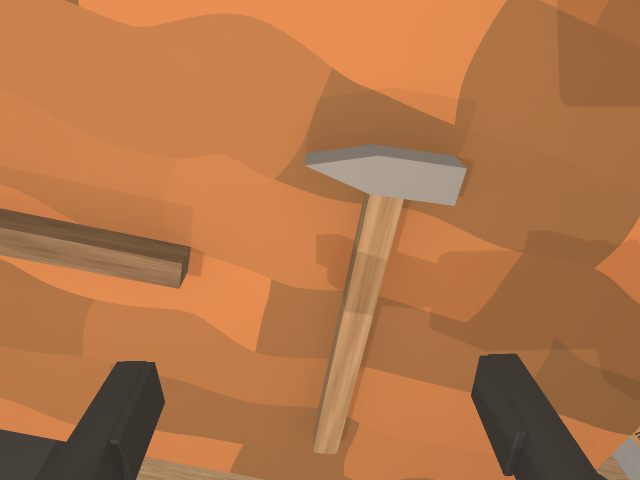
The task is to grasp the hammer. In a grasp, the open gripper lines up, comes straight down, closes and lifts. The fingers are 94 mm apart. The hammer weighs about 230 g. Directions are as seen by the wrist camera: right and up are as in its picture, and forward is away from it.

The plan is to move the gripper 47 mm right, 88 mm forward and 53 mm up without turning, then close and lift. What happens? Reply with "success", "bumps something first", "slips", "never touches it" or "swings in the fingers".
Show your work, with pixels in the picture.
Open fingertips: (319, 219) and (504, 216)
Their height above the table: 24 mm
Way in: clear.
Between the pads: nothing. They close 4 mm short of it.
Answer: never touches it

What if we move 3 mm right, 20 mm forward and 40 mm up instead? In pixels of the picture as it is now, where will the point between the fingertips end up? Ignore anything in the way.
(327, 244)
